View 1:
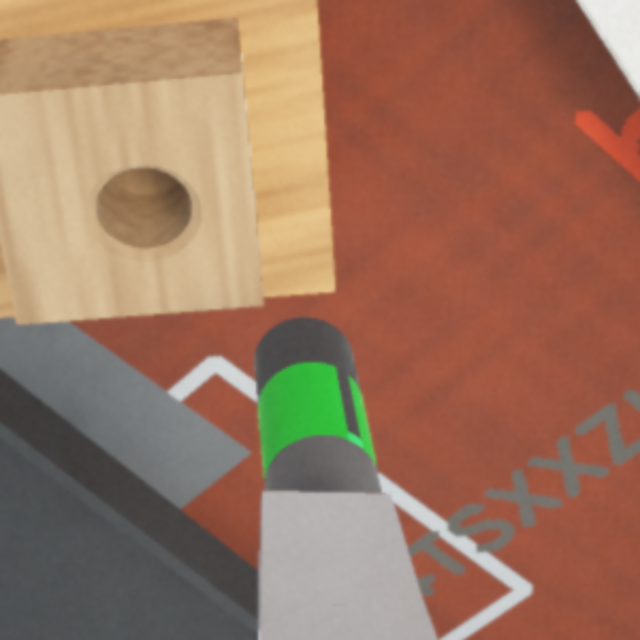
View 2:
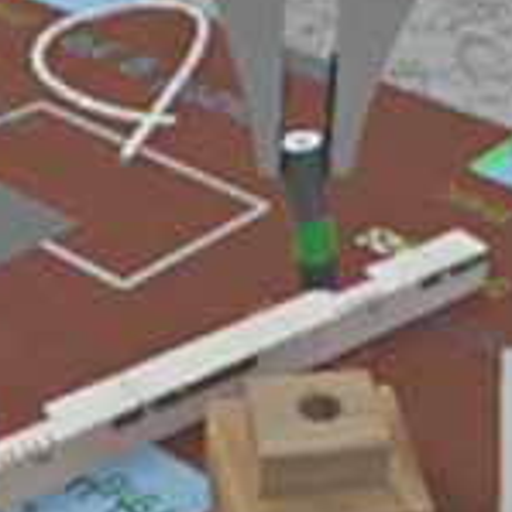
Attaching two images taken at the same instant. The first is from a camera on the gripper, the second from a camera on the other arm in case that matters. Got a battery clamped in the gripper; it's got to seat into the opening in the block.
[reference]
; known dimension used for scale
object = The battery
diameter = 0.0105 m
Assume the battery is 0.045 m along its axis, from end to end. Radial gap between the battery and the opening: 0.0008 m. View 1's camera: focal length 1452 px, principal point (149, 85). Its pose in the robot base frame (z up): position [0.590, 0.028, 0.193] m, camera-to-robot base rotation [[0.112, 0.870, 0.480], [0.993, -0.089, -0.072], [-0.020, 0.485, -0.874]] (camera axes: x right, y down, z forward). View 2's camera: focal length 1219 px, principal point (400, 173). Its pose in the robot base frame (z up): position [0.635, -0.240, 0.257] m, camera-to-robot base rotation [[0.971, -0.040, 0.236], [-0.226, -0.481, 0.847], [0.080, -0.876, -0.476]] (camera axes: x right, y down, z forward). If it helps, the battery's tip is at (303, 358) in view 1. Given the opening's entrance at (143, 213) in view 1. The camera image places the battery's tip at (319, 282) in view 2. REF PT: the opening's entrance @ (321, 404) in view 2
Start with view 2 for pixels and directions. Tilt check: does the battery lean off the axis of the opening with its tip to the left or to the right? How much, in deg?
9 degrees right

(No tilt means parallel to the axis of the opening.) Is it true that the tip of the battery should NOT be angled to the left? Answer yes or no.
no

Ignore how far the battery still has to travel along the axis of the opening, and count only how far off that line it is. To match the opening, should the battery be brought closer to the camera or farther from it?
Closer

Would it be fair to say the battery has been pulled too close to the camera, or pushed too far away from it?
pushed

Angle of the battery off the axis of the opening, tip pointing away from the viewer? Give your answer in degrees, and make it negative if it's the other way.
1

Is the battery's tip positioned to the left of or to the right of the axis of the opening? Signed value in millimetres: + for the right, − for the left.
-2.4

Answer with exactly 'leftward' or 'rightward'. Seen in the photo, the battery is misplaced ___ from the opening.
leftward

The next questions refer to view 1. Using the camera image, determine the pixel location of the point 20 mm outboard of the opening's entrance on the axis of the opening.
(139, 314)

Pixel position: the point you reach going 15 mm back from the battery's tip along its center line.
(315, 439)

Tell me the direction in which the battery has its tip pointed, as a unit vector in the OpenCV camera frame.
[0.02, -0.34, 0.94]

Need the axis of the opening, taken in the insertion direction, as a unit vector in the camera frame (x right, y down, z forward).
[0.02, -0.48, 0.87]

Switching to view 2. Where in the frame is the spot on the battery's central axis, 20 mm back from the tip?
(311, 220)

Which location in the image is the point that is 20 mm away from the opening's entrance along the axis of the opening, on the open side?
(324, 345)

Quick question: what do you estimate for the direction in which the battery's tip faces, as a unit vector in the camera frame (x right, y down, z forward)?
[0.07, 0.87, 0.49]

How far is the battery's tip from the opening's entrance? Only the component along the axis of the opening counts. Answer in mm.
28.1 mm

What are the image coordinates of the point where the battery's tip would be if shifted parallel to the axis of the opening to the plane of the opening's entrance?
(315, 364)

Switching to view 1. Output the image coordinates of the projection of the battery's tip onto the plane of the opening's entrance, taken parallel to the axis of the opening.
(286, 210)
